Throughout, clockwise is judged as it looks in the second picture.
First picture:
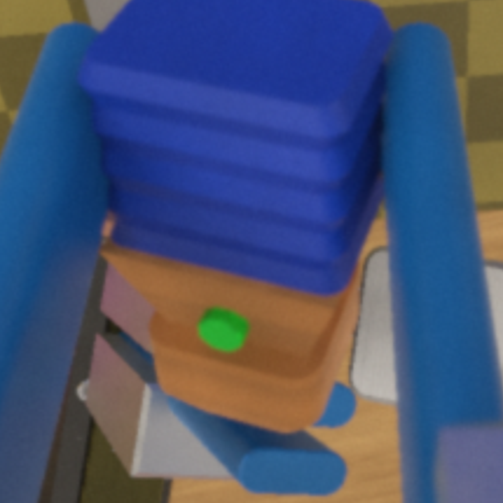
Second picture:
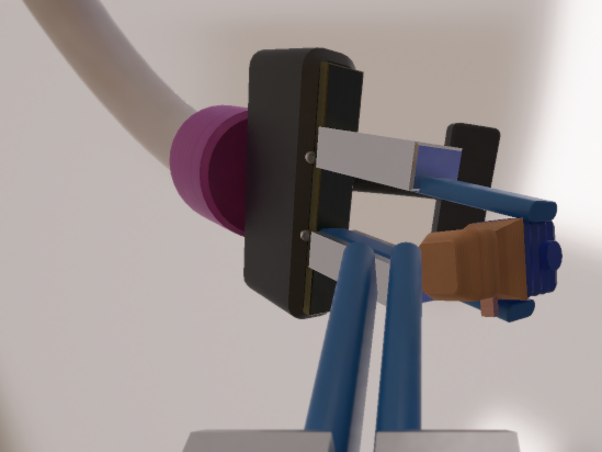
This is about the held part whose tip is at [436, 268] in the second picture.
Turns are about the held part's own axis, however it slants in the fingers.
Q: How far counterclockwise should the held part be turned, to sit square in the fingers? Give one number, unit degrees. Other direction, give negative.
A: -18
